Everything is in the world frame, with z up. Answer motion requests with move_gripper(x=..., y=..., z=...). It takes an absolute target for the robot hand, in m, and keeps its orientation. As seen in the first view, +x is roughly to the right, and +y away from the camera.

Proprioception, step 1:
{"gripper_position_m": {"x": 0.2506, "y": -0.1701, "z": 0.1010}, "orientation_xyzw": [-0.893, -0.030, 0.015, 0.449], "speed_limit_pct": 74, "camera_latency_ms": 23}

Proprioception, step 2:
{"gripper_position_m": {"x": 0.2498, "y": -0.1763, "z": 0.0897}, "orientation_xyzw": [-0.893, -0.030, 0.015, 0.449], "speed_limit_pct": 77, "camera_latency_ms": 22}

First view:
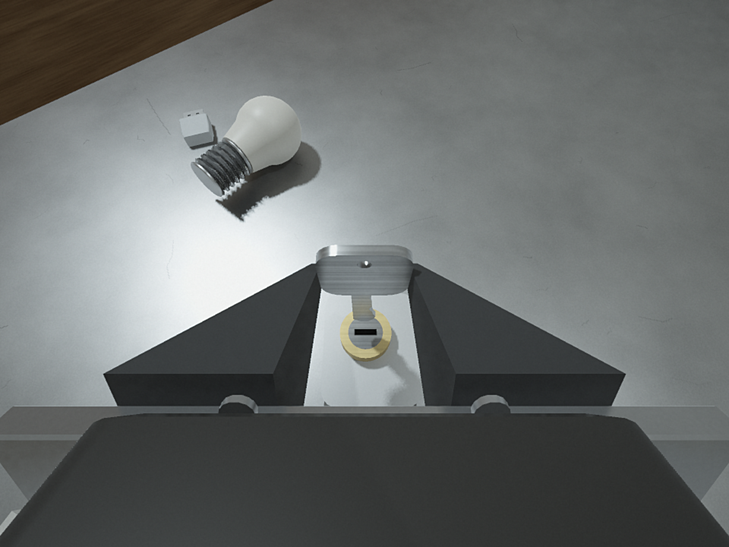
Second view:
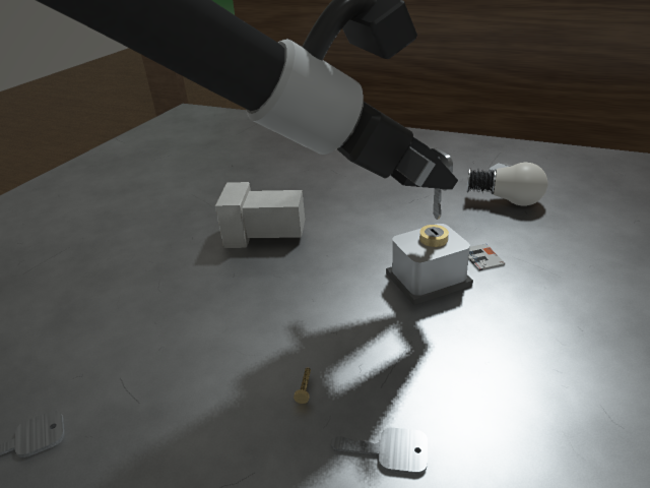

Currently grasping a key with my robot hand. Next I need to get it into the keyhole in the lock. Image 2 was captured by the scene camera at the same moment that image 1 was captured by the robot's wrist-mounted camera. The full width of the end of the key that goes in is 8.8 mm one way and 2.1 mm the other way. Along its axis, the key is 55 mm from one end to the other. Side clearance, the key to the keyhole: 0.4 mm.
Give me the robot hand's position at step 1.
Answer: {"x": 0.2506, "y": -0.1701, "z": 0.1010}

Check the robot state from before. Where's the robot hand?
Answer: {"x": 0.2498, "y": -0.1763, "z": 0.0897}

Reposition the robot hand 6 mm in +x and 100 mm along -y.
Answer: move_gripper(x=0.2558, y=-0.2763, z=0.0897)

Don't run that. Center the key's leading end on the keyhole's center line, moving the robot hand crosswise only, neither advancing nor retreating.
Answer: move_gripper(x=0.2504, y=-0.1782, z=0.0897)
